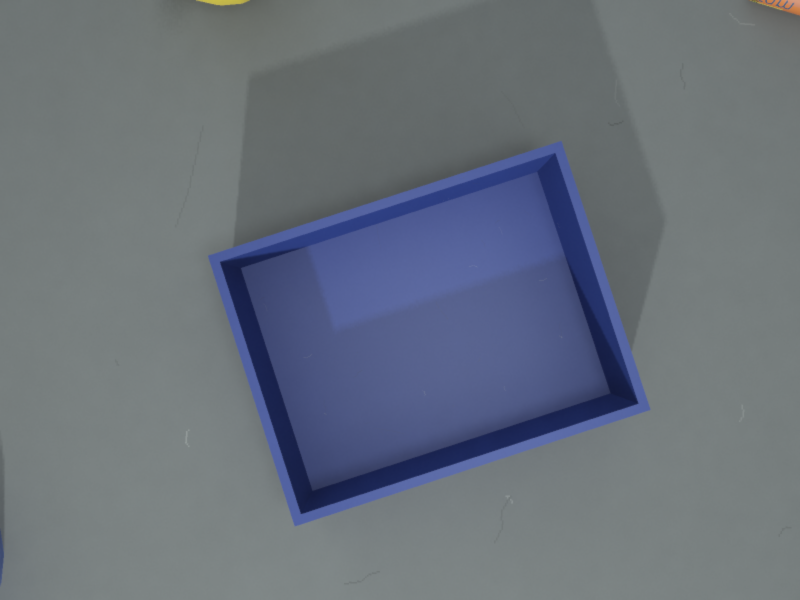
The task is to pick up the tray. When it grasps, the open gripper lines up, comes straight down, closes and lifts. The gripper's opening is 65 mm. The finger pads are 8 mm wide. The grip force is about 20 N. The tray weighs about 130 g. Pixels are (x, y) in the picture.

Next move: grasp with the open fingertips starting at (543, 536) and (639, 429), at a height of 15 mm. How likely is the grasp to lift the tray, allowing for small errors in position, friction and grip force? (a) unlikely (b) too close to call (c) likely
a
